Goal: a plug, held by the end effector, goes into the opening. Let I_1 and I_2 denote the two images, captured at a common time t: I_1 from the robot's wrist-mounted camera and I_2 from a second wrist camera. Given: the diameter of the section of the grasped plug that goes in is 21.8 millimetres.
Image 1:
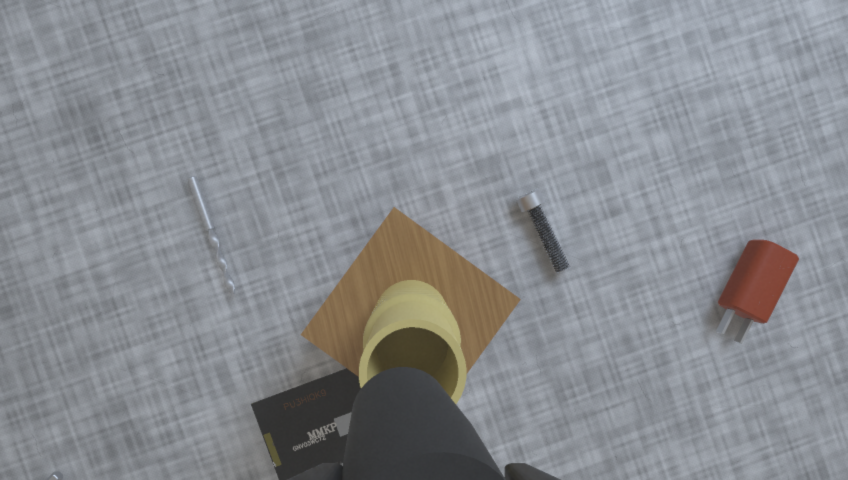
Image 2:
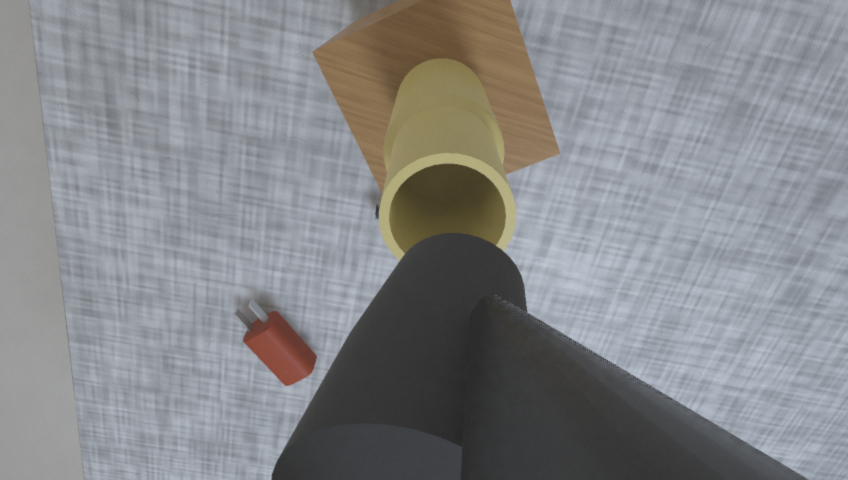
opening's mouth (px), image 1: (412, 372)
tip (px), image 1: (400, 413)
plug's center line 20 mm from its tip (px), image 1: (415, 473)
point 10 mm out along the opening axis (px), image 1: (413, 384)
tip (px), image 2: (458, 290)
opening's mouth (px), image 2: (447, 219)
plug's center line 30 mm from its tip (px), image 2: (412, 472)
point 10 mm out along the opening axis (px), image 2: (448, 243)
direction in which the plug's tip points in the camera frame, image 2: [0.20, -0.48, 0.85]
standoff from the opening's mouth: 29 mm
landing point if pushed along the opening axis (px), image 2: (451, 207)
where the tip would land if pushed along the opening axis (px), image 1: (402, 375)

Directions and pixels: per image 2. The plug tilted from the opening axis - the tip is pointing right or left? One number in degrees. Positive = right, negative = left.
11

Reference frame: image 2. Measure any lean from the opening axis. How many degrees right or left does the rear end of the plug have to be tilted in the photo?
11° right.

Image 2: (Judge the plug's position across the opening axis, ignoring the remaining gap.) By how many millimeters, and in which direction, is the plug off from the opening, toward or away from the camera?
2 mm toward the camera

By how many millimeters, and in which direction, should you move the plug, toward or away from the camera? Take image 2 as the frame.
2 mm away from the camera

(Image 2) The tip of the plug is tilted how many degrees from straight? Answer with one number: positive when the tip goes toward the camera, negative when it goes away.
+2°

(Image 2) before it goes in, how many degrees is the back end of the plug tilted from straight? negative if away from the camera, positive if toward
-2°
